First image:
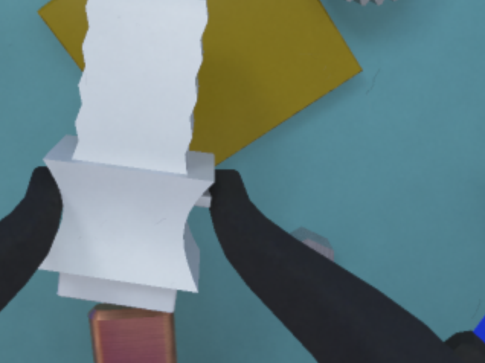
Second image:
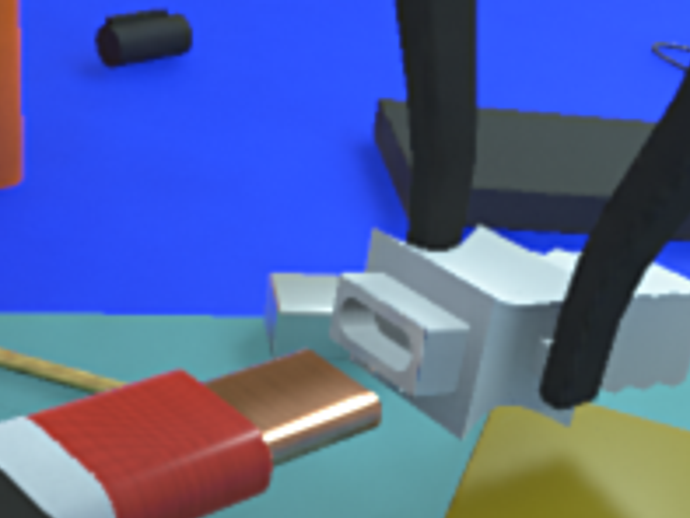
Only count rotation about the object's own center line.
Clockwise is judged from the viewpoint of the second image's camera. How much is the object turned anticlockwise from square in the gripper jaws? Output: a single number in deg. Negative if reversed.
+6
